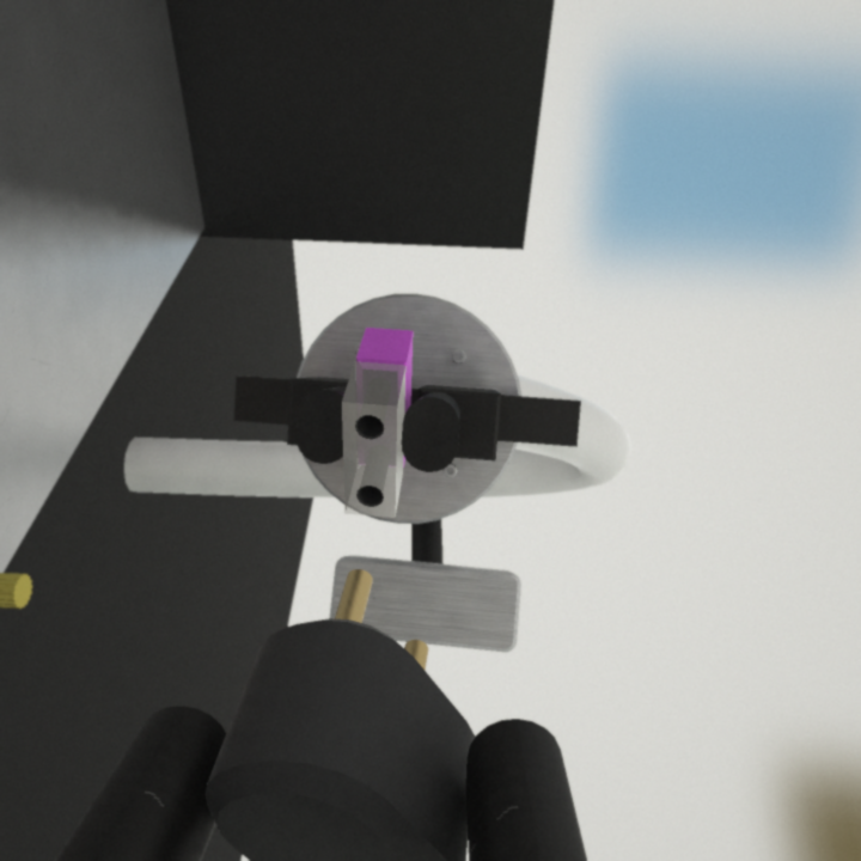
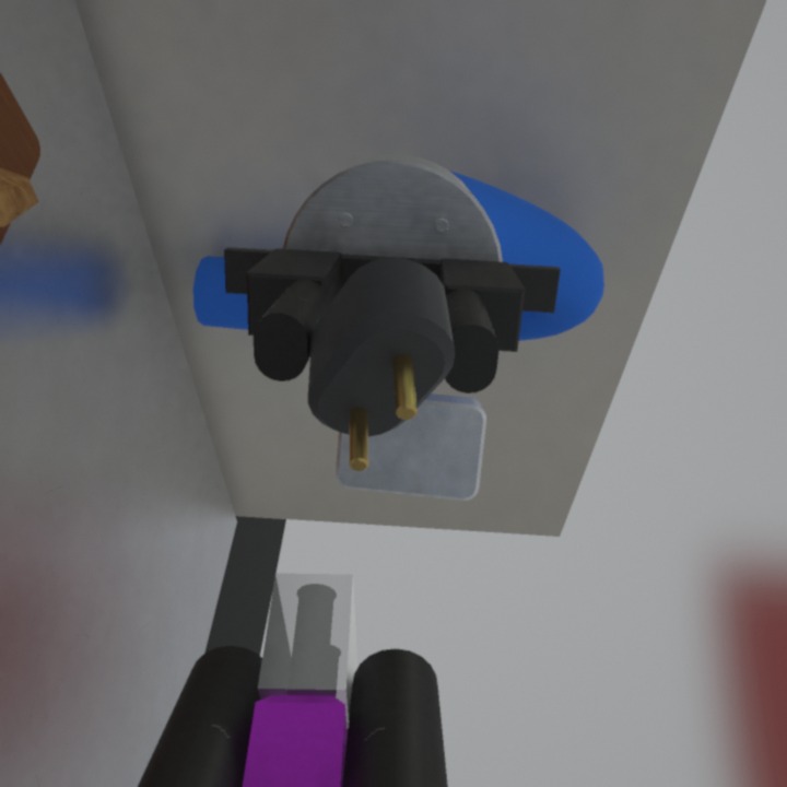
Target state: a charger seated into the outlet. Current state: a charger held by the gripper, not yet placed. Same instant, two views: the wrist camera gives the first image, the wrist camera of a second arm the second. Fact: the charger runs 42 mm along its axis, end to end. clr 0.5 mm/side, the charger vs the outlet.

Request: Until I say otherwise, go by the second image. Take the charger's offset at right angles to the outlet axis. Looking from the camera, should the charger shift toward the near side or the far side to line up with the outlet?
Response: Far side

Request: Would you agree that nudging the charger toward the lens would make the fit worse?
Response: Yes

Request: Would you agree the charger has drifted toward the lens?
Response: Yes

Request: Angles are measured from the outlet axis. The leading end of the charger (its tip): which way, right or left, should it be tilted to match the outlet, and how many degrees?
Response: Left, 3°

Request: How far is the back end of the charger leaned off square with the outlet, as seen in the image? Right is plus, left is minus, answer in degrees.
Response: -3°

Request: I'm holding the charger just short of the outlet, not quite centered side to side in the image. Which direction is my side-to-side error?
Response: Rightward.
